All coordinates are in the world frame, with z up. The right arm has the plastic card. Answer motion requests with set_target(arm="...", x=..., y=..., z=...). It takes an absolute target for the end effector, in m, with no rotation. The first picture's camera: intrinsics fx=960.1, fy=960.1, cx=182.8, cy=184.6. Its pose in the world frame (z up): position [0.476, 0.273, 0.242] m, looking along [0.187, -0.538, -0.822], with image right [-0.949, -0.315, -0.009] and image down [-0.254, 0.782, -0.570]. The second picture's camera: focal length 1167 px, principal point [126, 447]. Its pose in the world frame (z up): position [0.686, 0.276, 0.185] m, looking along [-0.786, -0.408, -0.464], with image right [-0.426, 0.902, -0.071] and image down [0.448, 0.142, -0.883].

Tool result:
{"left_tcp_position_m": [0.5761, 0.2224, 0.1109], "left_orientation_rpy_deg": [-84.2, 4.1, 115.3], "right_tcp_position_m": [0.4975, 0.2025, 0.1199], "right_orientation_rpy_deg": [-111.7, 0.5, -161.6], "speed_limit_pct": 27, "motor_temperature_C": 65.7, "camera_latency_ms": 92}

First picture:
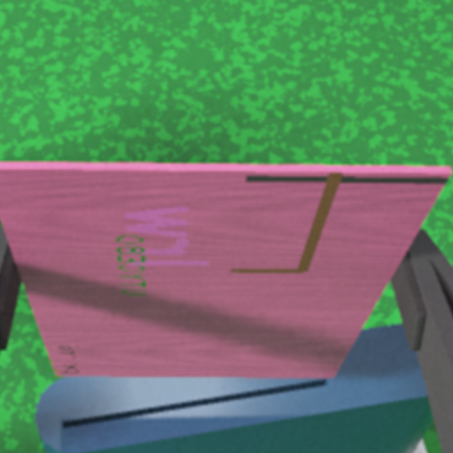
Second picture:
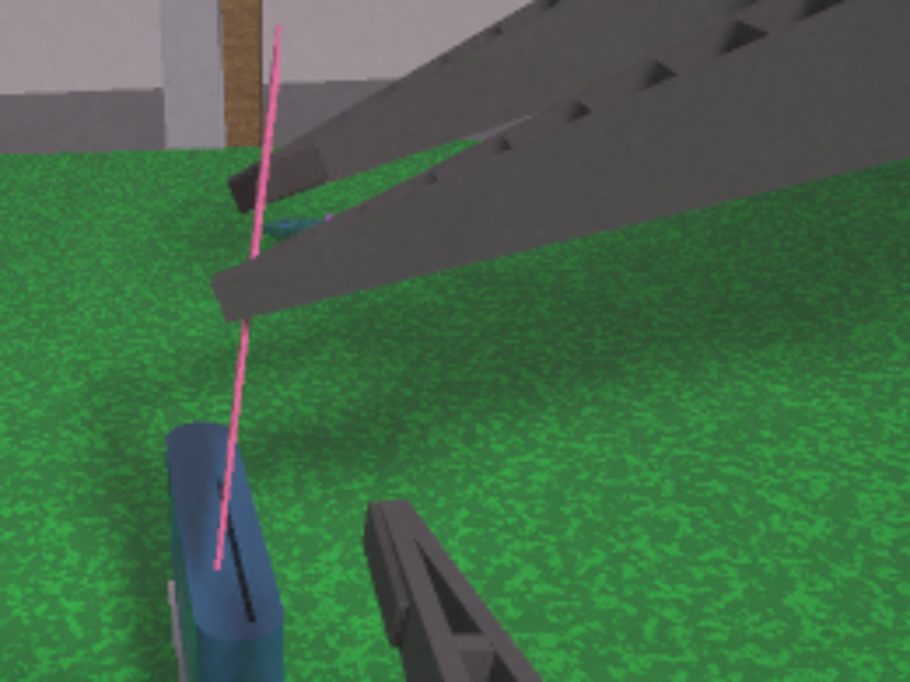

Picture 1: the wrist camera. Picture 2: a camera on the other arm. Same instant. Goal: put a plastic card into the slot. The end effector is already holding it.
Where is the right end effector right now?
[0.4975, 0.2025, 0.1199]

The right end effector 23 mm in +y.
set_target(arm="right", x=0.4975, y=0.2255, z=0.1199)
